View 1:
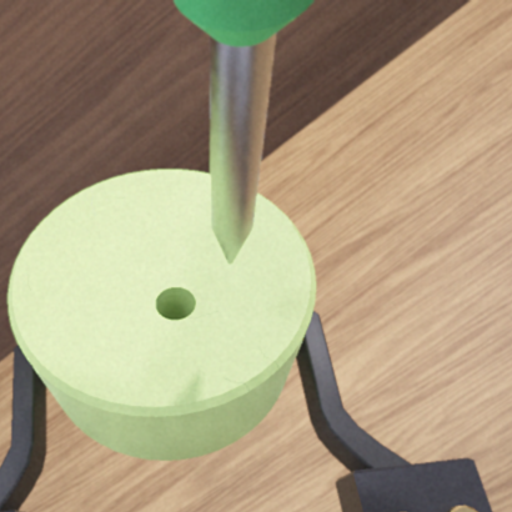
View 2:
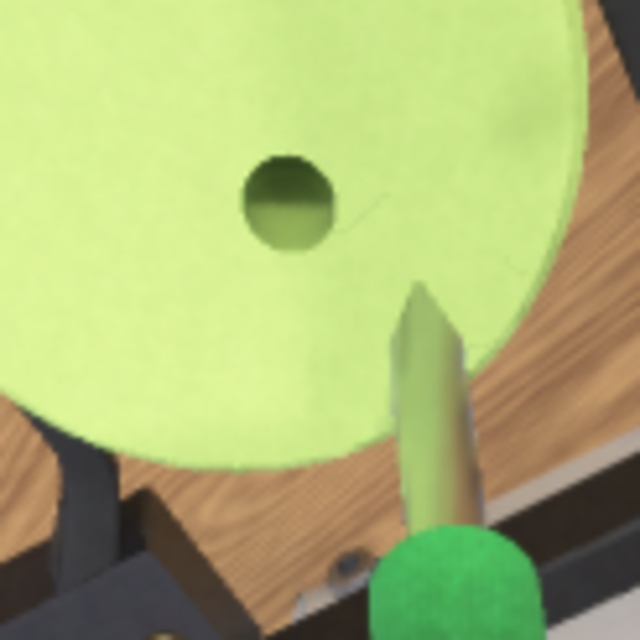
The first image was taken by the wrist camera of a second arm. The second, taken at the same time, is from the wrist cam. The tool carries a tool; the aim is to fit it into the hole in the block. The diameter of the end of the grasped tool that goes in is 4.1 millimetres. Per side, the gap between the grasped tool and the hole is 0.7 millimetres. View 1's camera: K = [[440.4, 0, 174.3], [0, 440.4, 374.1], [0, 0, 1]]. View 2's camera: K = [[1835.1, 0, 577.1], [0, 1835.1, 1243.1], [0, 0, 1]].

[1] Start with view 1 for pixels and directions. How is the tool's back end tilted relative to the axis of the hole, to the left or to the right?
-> left

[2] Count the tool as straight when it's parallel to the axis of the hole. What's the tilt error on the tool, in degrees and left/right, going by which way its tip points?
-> 1.9° right

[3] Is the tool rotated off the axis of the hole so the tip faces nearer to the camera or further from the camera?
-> further

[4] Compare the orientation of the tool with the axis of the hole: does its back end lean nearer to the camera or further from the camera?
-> nearer

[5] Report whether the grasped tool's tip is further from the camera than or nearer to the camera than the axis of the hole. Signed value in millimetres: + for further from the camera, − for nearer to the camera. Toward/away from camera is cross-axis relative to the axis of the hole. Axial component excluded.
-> -2.0
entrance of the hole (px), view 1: (175, 303)
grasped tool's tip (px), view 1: (230, 261)
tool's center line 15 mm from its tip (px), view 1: (236, 146)
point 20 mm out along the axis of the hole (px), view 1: (165, 175)
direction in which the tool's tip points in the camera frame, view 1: [0.08, 0.37, 0.93]
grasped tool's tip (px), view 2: (418, 285)
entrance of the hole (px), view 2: (289, 205)
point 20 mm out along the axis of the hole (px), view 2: (298, 382)
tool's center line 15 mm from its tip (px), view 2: (438, 457)
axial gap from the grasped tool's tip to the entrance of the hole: 10.4 mm
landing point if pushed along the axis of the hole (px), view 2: (407, 199)
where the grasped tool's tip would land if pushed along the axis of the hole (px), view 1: (225, 315)

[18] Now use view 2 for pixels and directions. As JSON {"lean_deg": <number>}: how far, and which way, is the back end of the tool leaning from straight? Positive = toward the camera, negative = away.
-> {"lean_deg": -5.7}

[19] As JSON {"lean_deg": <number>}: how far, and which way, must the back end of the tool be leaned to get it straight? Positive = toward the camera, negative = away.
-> {"lean_deg": 5.7}
